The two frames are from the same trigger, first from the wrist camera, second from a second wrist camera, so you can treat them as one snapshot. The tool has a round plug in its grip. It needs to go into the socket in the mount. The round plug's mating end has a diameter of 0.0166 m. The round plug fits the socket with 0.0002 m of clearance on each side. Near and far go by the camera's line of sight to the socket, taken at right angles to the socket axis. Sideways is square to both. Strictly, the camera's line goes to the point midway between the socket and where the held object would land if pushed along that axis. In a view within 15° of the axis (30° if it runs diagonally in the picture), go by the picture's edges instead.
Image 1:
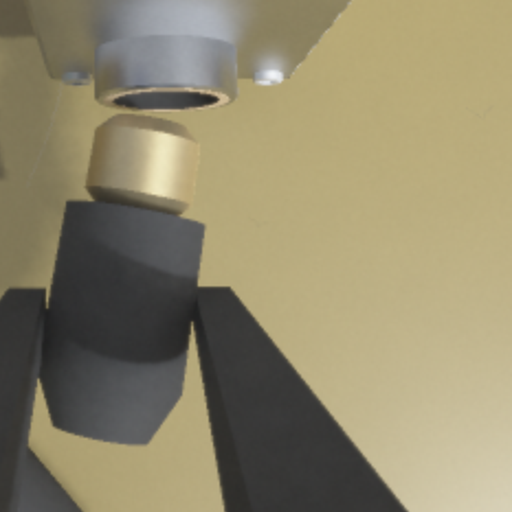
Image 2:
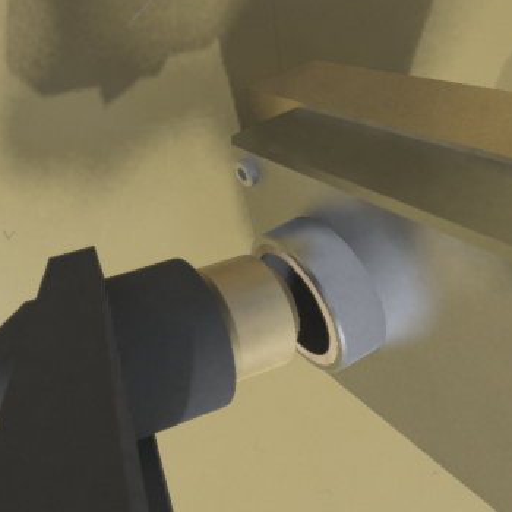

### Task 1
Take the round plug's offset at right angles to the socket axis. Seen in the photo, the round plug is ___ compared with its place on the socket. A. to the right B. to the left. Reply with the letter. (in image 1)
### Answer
B
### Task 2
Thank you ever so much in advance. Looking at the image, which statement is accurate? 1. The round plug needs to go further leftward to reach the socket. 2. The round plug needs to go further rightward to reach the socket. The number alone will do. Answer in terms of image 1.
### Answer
2
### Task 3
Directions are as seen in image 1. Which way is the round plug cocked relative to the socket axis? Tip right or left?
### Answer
right
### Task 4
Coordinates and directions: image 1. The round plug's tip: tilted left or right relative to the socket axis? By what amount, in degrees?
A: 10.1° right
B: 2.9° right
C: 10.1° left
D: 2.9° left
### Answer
A
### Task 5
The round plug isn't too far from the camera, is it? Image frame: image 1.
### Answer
No, it isn't.
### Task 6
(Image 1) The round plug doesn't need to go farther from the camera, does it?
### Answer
Yes, it does.
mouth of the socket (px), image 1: (166, 100)
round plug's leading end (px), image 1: (150, 122)
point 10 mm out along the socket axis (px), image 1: (167, 164)
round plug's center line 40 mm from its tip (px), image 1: (106, 397)
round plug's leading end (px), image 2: (275, 303)
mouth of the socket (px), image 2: (292, 303)
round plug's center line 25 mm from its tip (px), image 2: (128, 352)
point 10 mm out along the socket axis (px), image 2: (240, 331)
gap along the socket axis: 3.7 mm
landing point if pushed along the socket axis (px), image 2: (294, 293)
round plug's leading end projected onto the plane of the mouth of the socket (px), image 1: (149, 98)
